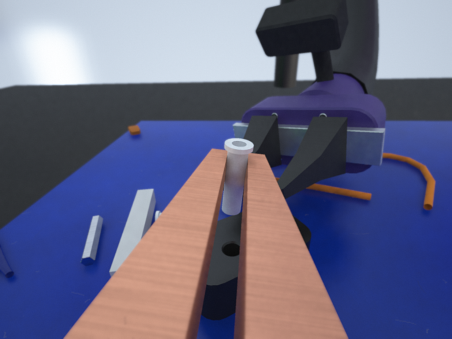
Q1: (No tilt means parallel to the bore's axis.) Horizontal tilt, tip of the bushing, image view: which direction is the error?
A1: Left

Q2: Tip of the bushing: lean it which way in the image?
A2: Right

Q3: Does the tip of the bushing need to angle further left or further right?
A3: Further right

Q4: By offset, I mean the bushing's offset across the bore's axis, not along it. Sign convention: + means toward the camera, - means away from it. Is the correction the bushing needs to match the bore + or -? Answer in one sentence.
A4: The correction is -.
